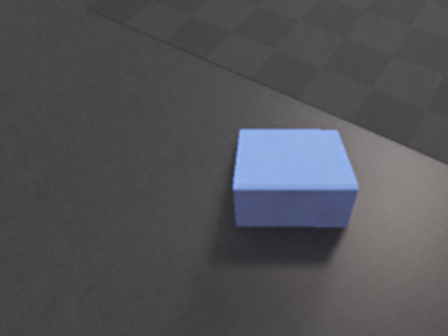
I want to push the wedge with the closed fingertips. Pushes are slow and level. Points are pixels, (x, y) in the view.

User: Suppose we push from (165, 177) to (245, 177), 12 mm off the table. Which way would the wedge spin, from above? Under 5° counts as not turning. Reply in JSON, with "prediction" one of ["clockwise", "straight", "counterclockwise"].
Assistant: {"prediction": "straight"}
